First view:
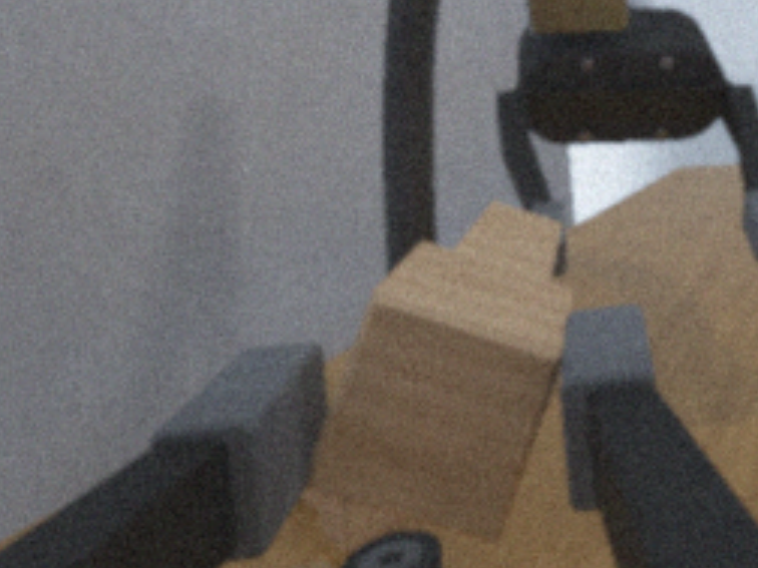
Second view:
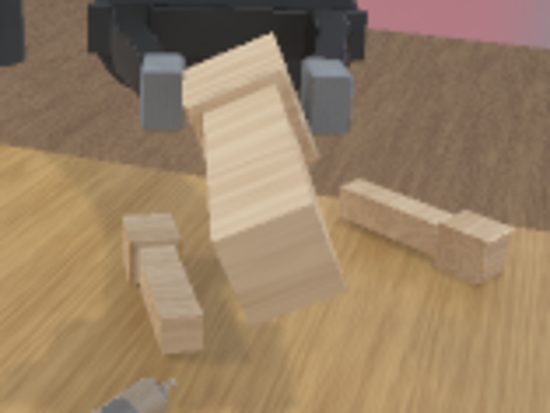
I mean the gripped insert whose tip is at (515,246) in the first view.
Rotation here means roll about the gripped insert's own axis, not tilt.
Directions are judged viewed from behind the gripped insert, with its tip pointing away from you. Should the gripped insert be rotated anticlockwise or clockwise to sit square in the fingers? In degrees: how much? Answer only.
24.5° anticlockwise
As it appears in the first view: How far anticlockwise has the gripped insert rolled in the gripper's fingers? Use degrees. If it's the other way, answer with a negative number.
-24.5
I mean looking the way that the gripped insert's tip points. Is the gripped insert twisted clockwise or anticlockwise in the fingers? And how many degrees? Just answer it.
24.5° clockwise
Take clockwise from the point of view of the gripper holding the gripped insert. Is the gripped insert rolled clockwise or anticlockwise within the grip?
Clockwise
